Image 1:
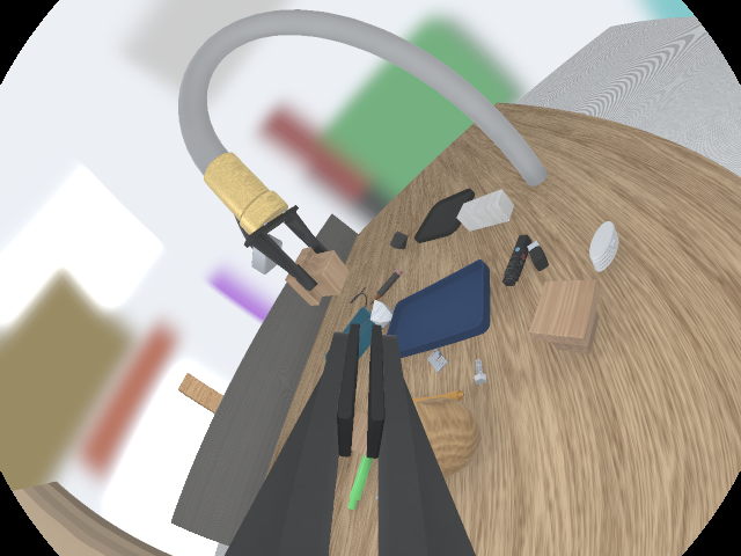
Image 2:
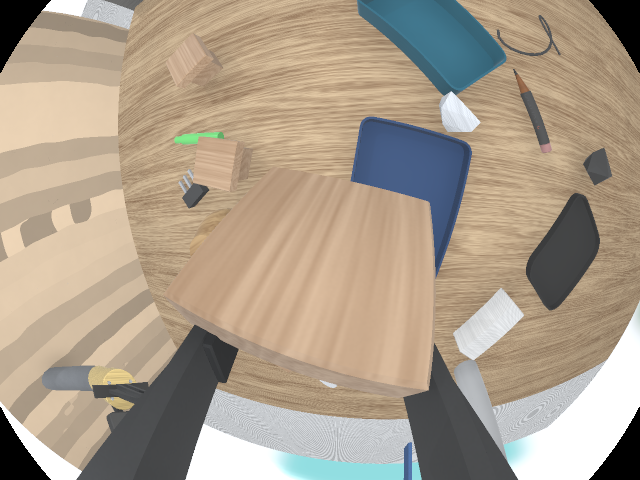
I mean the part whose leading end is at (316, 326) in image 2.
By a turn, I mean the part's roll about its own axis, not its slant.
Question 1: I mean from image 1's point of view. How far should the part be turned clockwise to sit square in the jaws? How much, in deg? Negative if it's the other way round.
16
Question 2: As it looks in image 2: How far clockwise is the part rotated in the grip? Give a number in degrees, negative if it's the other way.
16
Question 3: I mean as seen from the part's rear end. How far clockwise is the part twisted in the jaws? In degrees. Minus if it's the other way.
16
